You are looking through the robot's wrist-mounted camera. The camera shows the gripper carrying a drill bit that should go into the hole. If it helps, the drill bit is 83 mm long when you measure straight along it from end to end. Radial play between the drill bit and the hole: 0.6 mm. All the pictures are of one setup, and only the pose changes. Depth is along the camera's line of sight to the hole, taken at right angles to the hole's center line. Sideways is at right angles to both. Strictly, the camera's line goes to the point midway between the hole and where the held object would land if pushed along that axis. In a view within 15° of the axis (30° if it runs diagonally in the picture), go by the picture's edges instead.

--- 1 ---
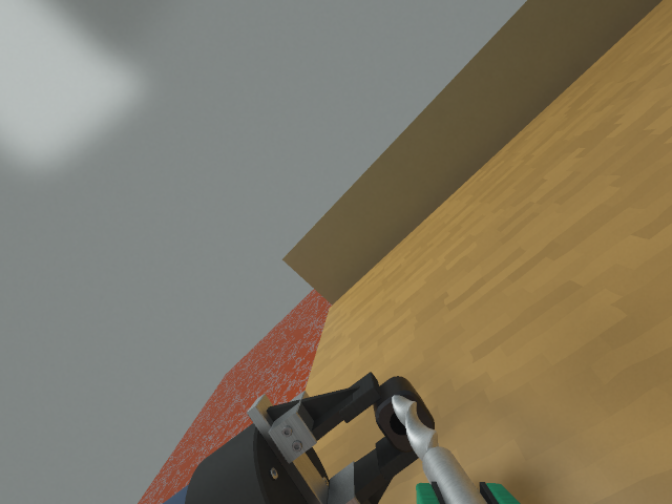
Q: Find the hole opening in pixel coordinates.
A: (402, 422)
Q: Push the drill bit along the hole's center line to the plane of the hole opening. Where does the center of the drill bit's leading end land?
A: (400, 398)
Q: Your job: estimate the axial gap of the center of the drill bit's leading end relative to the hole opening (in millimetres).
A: 4 mm

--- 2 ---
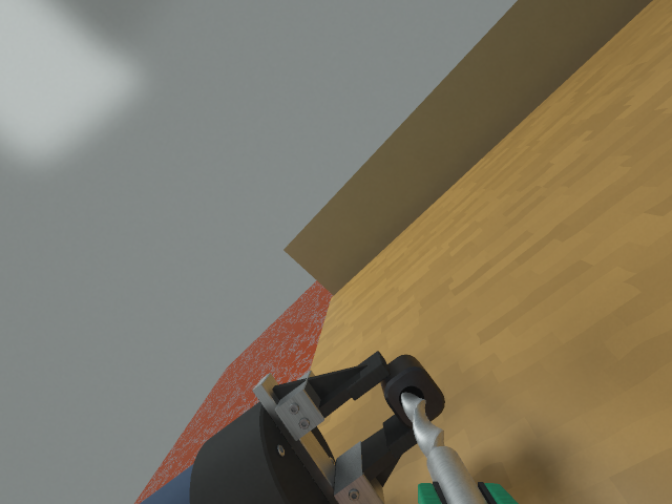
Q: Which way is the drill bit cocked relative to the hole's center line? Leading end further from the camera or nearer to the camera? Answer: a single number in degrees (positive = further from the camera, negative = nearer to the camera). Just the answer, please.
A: 0
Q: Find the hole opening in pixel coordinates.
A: (411, 398)
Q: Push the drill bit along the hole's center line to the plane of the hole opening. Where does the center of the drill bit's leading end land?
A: (411, 398)
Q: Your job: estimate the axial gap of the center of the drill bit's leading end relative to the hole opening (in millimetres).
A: 0 mm

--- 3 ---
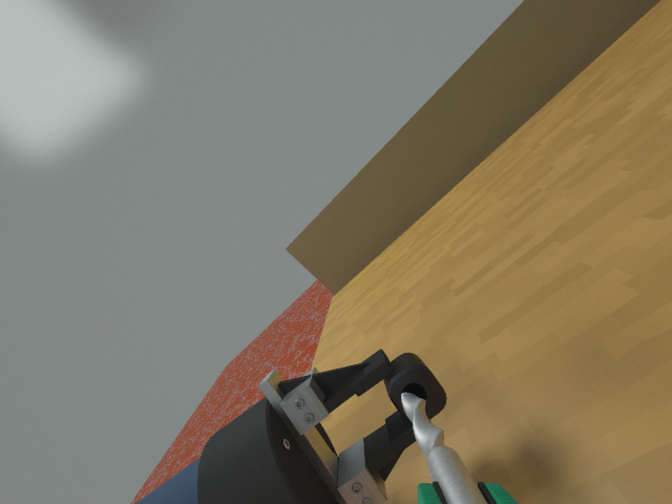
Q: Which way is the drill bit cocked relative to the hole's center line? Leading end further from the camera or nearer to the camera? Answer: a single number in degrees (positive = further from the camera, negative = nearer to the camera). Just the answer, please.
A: 0
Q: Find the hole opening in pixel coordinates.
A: (414, 395)
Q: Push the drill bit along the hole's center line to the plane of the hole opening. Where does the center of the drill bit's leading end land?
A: (410, 395)
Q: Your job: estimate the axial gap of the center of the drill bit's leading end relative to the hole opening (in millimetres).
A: 4 mm

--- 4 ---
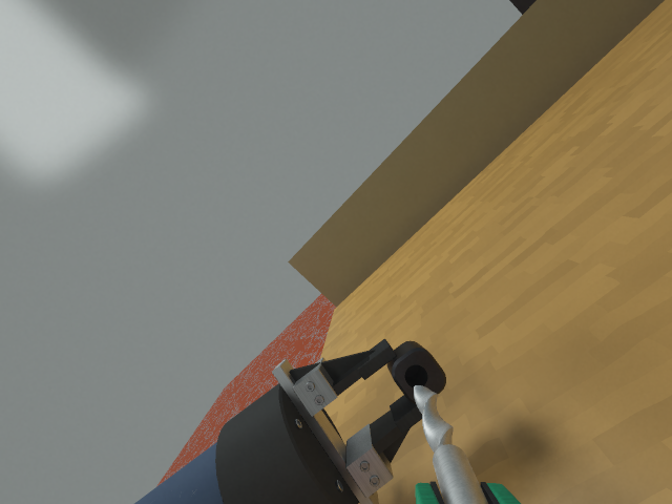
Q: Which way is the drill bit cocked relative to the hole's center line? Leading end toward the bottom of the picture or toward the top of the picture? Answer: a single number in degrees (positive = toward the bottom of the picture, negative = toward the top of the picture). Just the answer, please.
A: -6
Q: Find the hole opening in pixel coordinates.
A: (416, 376)
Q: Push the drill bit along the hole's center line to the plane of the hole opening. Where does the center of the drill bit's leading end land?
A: (416, 381)
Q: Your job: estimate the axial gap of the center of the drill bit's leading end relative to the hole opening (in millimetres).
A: 16 mm

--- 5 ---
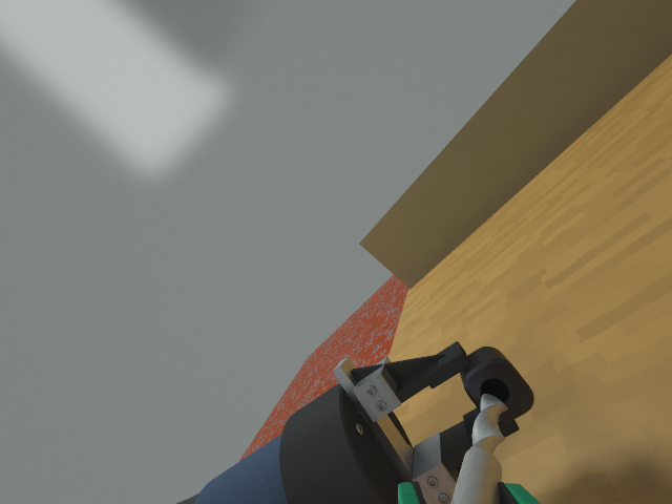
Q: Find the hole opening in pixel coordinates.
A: (494, 391)
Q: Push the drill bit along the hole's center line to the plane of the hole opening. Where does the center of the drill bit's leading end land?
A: (493, 401)
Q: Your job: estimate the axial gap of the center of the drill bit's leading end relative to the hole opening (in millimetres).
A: 1 mm

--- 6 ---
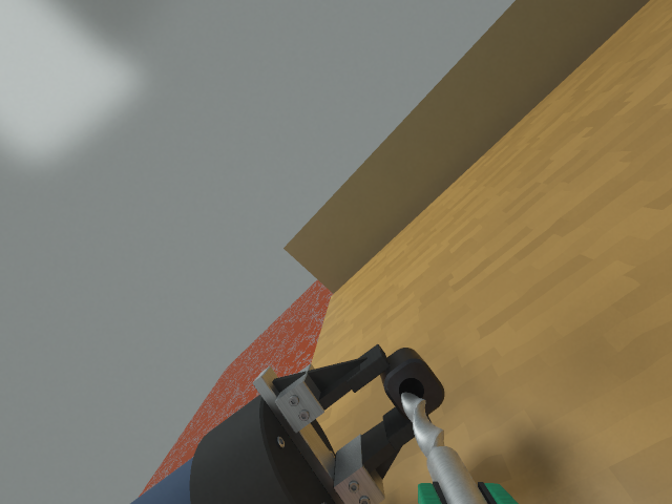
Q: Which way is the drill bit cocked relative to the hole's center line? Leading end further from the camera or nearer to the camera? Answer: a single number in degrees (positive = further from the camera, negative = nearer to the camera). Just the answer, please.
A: 0
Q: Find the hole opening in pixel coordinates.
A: (411, 390)
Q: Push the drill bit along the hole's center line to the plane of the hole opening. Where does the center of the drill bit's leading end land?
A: (411, 398)
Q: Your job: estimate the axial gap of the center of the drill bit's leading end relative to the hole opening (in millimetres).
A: 0 mm

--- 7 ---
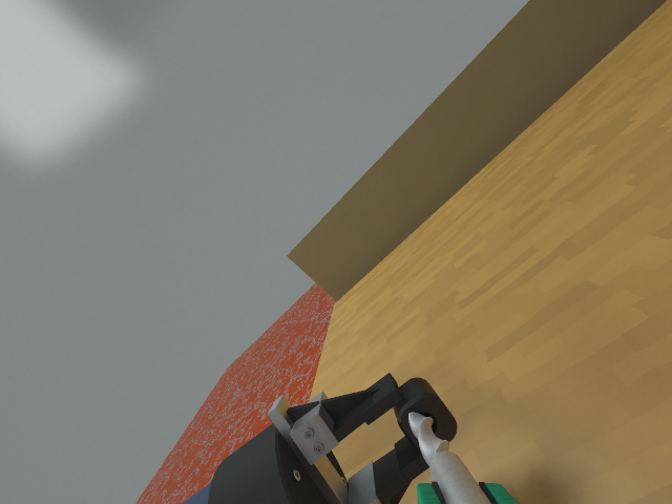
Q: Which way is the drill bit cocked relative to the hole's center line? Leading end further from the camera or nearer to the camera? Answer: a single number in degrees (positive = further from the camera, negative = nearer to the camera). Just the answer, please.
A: 9
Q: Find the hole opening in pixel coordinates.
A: (424, 424)
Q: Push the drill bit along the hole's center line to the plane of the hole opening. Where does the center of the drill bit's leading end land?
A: (416, 414)
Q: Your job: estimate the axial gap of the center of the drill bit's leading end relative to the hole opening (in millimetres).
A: 5 mm

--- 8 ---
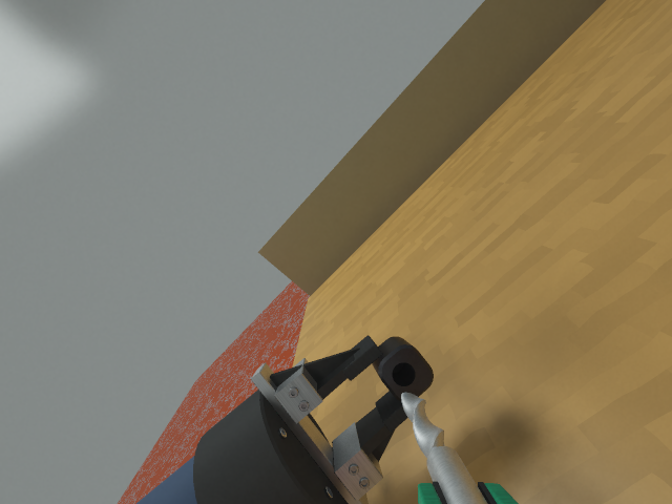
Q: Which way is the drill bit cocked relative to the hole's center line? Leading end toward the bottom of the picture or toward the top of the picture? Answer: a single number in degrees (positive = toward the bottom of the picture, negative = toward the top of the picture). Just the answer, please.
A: -1
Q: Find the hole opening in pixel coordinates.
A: (403, 374)
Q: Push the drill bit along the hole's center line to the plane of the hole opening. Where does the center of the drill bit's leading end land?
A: (405, 390)
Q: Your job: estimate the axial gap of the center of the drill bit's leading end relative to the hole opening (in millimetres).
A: 11 mm
